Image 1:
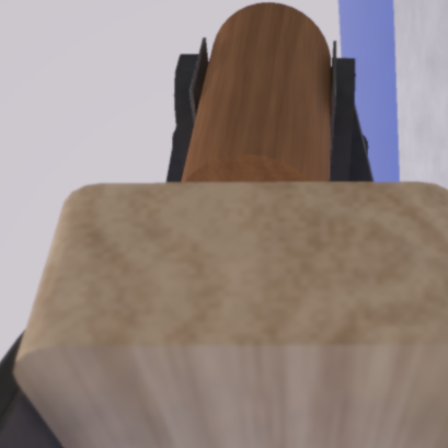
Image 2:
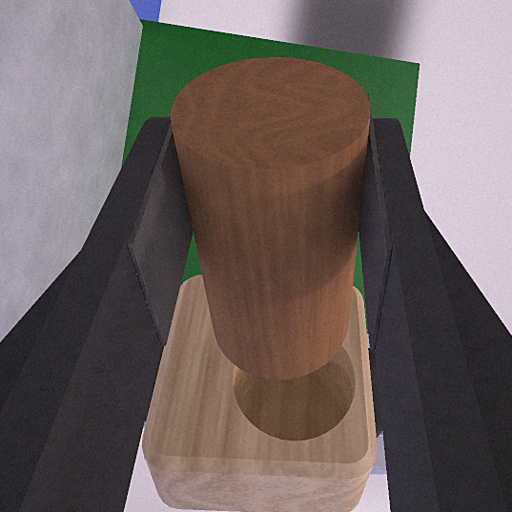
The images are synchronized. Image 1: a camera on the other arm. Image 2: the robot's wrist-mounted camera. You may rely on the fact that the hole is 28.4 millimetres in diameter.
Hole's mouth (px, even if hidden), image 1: (225,324)
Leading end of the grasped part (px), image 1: (252,219)
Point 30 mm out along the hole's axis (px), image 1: (233,198)
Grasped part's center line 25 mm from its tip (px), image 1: (262,135)
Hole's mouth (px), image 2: (294,376)
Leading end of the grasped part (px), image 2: (281,314)
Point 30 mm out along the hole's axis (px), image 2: (301,299)
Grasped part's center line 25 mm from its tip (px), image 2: (277,230)
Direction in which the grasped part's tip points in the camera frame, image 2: [0.01, 0.76, 0.65]
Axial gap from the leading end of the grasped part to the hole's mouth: 23.4 mm
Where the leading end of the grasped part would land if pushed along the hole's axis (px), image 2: (278,372)
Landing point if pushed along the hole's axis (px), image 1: (248,321)

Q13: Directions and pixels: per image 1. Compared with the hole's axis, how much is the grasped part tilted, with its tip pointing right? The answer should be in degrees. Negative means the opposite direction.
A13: -3

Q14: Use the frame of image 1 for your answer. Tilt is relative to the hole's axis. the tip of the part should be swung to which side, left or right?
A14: right

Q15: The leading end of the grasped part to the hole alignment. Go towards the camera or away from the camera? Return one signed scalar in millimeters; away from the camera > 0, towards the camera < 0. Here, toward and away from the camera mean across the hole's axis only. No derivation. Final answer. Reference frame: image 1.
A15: 1.1

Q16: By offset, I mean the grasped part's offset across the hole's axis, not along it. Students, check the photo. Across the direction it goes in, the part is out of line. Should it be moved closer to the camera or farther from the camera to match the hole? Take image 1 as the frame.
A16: Farther

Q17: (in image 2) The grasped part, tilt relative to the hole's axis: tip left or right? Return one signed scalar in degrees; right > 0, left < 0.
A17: 3
